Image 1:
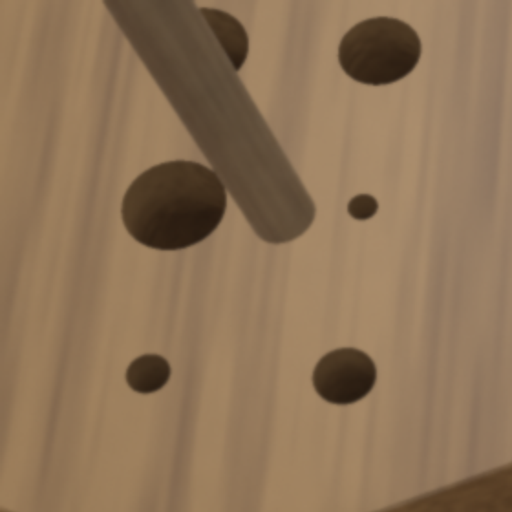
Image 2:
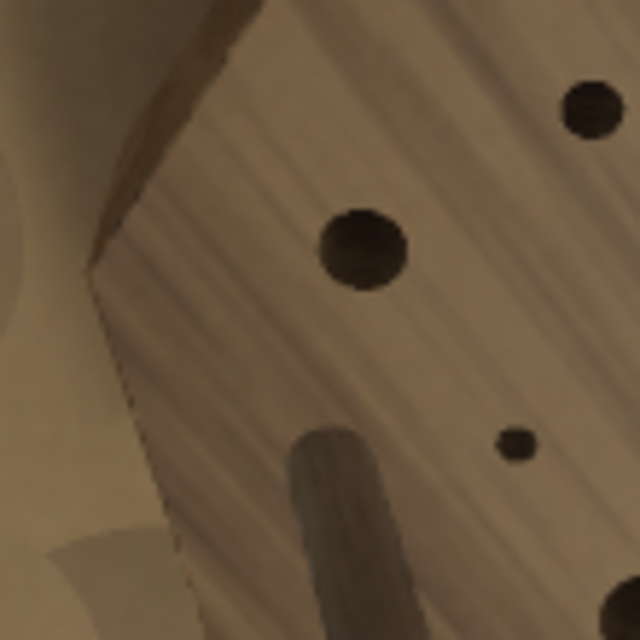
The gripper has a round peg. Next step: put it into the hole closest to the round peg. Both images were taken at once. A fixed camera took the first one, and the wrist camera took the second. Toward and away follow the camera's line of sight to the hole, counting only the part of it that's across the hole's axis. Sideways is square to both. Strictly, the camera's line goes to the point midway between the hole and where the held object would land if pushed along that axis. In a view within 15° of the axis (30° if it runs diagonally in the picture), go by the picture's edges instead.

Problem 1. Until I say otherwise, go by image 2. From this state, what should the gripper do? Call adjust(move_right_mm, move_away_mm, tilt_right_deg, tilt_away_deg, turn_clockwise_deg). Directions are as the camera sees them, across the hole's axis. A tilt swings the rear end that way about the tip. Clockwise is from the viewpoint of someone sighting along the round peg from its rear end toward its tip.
adjust(1.0, -0.6, -11, 2, 0)
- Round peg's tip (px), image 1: (284, 216)
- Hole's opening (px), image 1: (344, 375)
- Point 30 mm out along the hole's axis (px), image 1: (281, 234)
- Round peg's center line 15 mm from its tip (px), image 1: (218, 112)
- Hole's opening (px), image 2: (363, 250)
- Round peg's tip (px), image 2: (329, 465)
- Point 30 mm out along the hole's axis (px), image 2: (347, 434)
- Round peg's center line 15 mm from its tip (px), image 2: (361, 577)
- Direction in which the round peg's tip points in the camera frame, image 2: [-0.28, -0.52, 0.81]
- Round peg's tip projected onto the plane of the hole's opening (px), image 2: (350, 255)
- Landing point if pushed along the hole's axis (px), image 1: (354, 377)
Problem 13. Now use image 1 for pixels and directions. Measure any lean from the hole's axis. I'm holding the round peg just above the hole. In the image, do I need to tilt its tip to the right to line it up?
No
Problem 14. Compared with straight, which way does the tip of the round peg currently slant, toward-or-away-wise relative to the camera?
Toward the camera
